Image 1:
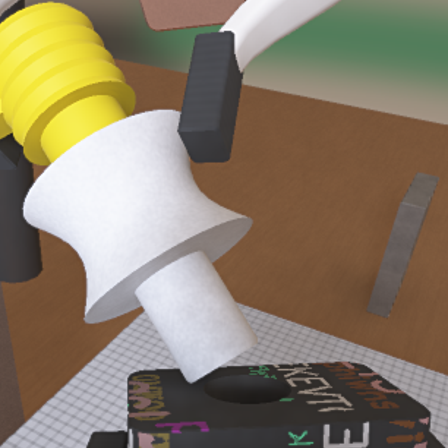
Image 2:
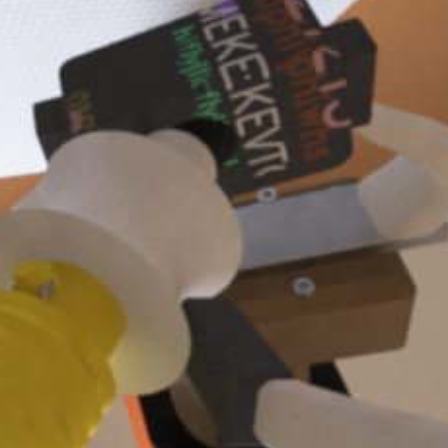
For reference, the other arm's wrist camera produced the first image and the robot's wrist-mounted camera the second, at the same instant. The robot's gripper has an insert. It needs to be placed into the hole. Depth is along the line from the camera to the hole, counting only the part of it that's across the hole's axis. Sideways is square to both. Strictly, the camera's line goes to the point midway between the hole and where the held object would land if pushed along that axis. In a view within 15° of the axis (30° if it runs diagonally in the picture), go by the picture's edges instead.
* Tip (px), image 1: (224, 363)
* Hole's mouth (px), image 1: (246, 388)
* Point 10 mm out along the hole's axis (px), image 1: (247, 336)
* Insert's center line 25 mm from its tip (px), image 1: (156, 251)
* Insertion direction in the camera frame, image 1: [0.01, 0.98, 0.21]
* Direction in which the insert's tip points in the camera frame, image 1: [0.51, 0.85, -0.09]
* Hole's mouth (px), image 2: (194, 149)
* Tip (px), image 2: (177, 163)
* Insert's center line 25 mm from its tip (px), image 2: (121, 239)
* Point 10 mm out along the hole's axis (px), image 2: (206, 186)
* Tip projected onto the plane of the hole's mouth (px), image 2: (172, 147)
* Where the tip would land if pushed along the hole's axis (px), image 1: (224, 385)
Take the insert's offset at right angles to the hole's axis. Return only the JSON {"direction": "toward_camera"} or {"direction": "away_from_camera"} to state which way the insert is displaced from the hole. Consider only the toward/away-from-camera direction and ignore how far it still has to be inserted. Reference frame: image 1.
{"direction": "away_from_camera"}
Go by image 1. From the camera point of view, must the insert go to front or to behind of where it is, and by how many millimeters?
To front, 1.7 mm
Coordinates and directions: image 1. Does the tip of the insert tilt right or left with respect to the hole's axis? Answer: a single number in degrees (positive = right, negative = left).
+32
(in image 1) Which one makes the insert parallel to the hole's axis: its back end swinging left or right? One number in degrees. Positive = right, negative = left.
+32
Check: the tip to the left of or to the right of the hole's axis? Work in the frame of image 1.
Left
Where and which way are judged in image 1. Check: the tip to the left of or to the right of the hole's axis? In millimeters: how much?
4.2 mm left
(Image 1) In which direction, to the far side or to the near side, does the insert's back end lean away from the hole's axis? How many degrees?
15° to the far side
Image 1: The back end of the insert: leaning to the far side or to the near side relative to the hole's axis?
Far side
